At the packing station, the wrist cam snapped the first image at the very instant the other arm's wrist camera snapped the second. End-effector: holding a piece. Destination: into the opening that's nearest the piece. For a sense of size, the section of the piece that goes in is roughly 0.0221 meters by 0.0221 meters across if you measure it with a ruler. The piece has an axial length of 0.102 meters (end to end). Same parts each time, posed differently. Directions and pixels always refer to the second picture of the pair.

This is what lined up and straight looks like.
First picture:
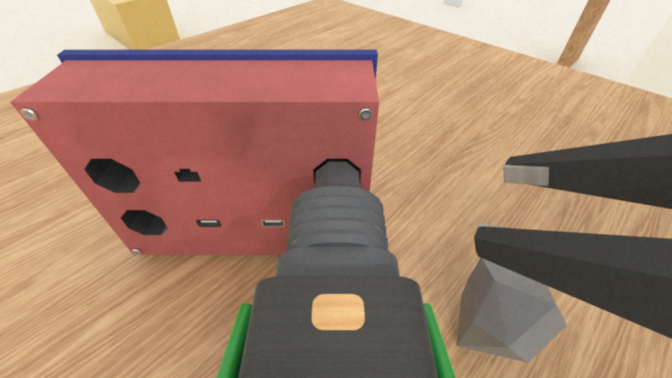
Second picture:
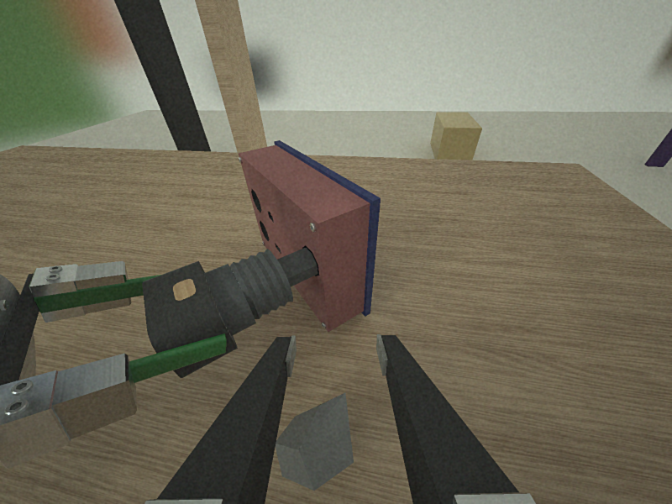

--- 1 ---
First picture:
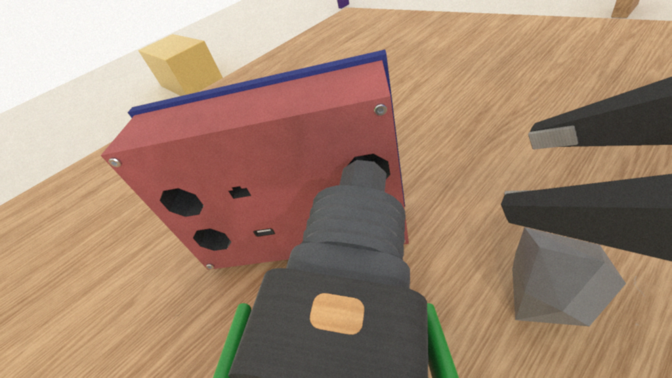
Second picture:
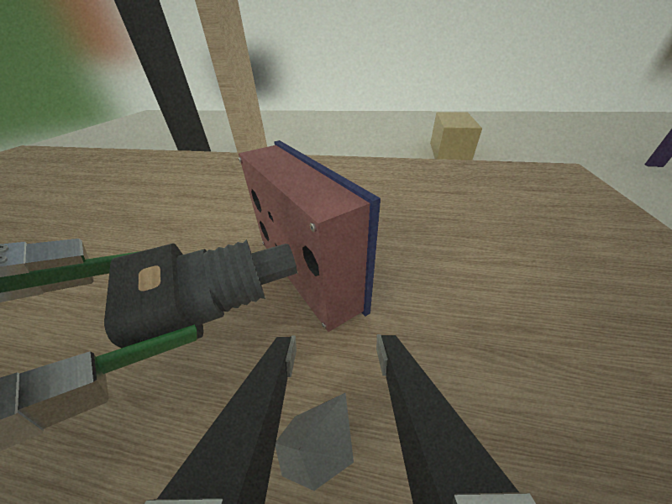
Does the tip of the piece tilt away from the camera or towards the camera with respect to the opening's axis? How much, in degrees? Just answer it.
towards, 7.7°
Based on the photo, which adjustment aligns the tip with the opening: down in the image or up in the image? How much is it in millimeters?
down, 7.8 mm
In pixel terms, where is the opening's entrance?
(310, 261)
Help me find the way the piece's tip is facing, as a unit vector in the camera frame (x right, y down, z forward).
[0.91, -0.29, 0.28]
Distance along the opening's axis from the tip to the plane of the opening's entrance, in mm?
13.7 mm

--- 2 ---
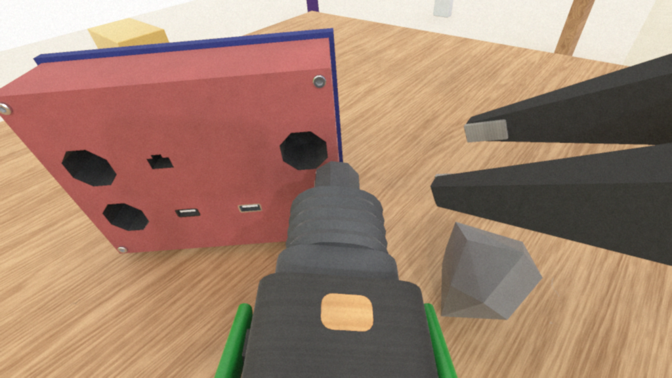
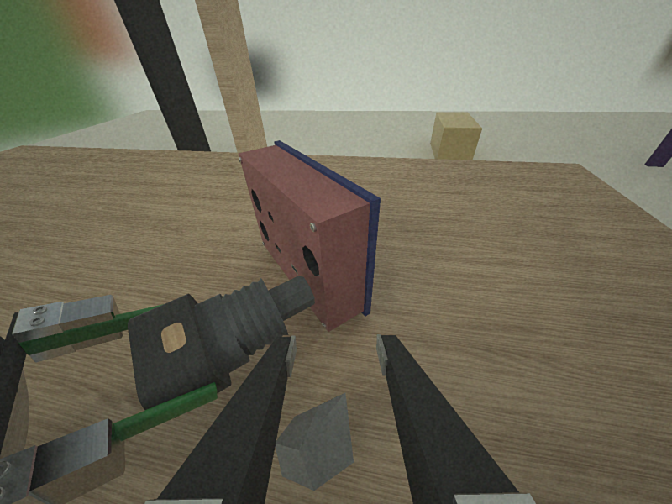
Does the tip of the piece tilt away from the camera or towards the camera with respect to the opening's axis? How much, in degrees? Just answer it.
towards, 3.8°
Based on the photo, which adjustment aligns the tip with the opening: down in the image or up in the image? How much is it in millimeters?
up, 18.0 mm
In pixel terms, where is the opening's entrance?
(310, 261)
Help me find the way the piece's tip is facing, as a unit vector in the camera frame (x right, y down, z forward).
[0.85, -0.40, 0.35]
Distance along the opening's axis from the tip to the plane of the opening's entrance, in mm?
12.7 mm

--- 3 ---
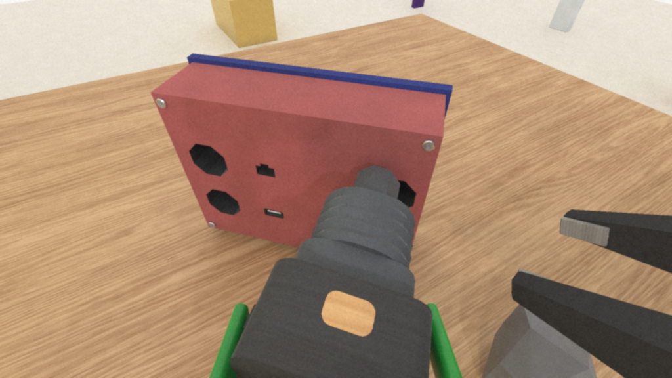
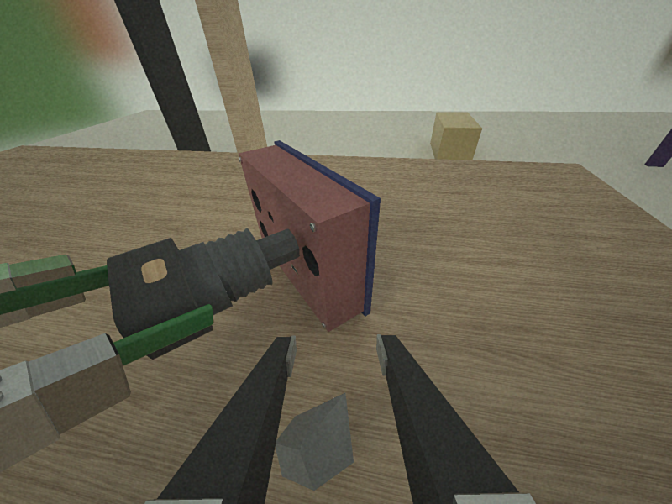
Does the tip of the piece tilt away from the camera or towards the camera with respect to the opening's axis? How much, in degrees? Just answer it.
0.0°
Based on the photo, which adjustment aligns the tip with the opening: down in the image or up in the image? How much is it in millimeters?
down, 18.0 mm
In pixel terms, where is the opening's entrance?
(310, 261)
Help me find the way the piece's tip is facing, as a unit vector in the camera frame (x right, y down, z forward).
[0.83, -0.38, 0.41]
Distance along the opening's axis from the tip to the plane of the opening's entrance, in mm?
8.3 mm

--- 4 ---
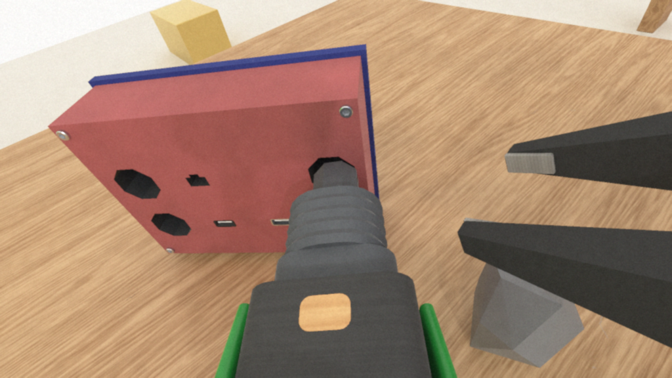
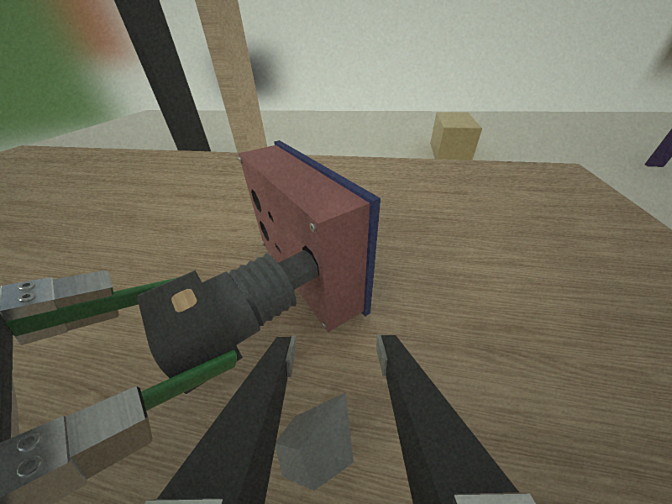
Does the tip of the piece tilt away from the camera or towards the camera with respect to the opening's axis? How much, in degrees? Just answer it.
away, 3.8°
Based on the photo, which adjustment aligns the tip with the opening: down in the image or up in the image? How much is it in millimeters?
up, 1.5 mm
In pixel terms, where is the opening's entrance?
(310, 261)
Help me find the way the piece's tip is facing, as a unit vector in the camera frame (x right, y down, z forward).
[0.78, -0.42, 0.47]
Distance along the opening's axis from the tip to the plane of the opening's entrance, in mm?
1.9 mm
